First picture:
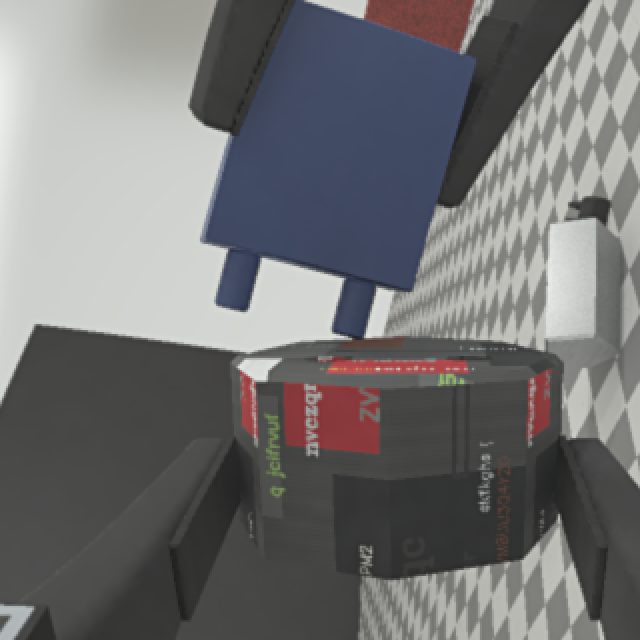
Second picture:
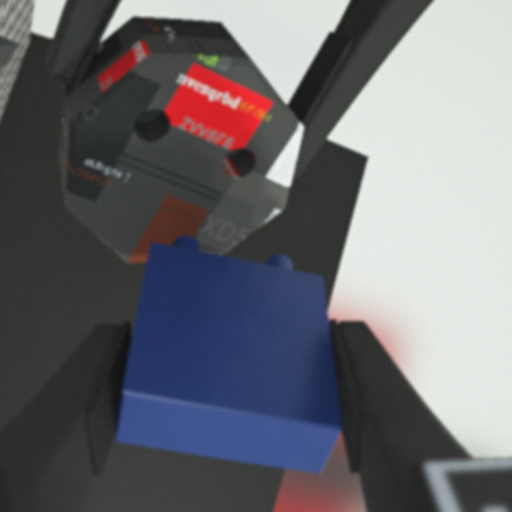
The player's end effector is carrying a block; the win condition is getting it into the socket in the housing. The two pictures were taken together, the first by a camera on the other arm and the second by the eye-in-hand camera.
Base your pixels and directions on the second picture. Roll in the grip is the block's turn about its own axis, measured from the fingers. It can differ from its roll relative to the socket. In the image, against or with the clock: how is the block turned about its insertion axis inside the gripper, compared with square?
with the clock
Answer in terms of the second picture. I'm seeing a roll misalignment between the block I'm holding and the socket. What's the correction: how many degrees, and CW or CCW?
18.6° CW
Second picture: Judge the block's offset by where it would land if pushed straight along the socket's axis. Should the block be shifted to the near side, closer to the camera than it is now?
Yes
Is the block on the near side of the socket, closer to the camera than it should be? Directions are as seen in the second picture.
No
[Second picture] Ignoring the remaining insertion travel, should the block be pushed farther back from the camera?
No.
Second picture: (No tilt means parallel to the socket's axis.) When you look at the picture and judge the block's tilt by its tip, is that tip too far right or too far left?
The tip is too far right.
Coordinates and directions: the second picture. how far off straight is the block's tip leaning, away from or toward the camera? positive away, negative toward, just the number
+7.4°
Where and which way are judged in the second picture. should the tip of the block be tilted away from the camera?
no
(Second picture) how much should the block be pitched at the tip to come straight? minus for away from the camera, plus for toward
+7.4°
